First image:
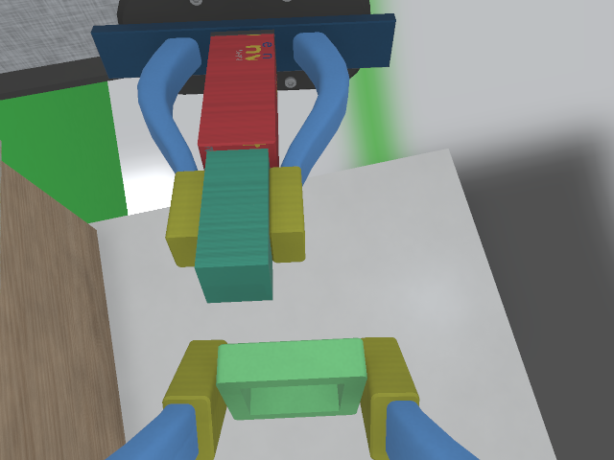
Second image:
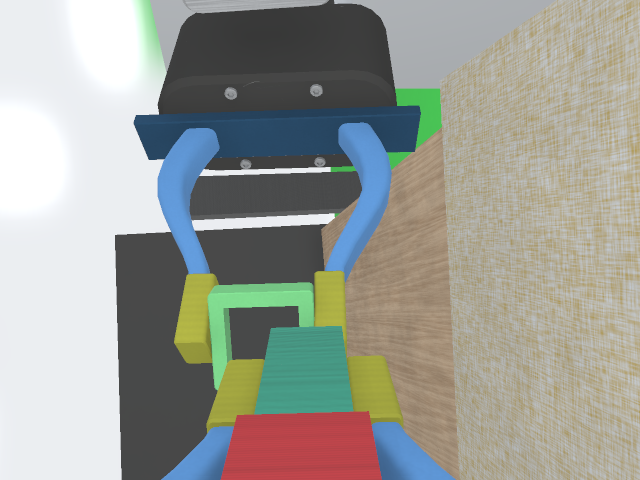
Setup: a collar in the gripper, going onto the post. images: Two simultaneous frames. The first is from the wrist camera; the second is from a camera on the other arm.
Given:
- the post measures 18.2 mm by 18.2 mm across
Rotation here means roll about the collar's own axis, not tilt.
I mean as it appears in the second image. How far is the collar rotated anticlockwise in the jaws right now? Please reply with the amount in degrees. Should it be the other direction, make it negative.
0
